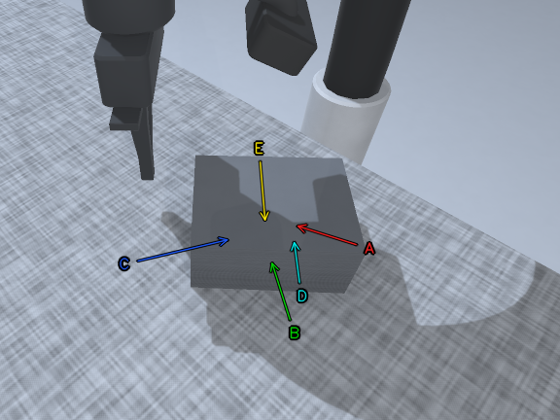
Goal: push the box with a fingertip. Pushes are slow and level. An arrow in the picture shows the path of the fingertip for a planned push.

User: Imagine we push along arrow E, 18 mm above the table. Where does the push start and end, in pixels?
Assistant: From (260, 161) to (265, 220)

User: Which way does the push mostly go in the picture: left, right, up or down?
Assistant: down

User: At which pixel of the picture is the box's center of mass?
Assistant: (267, 221)

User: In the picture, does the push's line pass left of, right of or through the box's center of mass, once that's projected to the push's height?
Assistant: Through it

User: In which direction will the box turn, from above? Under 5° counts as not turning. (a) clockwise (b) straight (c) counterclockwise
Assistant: b
